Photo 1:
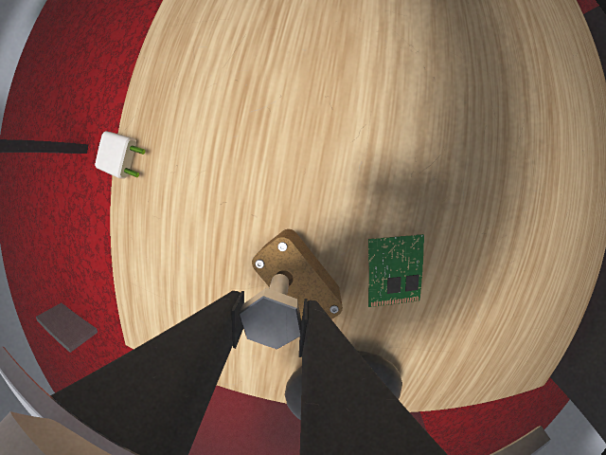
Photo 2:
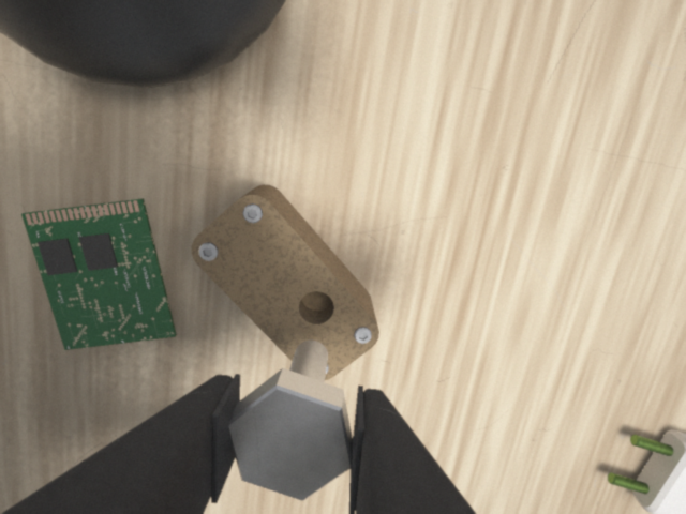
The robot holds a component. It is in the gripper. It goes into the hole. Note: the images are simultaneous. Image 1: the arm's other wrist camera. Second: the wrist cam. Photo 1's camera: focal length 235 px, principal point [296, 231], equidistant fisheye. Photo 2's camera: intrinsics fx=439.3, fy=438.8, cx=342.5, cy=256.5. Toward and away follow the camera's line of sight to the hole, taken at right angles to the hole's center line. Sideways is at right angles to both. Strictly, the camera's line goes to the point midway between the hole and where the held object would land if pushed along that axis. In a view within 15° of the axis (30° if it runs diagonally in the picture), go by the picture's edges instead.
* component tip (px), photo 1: [280, 282]
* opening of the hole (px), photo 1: [283, 278]
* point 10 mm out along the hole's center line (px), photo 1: [281, 285]
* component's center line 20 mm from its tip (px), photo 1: [275, 302]
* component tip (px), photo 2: [311, 355]
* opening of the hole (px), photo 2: [316, 308]
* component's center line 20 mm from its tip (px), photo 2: [301, 396]
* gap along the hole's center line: 18.4 mm
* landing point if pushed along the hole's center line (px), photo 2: [313, 326]
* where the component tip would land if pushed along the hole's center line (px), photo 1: [285, 269]
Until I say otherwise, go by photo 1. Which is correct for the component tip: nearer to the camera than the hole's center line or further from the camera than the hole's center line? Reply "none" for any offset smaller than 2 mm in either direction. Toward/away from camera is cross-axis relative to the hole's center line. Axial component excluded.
nearer
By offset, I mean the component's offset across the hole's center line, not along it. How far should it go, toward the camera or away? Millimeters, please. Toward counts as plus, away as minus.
-5.9 mm
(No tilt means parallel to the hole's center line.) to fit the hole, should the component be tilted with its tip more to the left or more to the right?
right
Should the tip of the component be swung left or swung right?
It should be swung right.
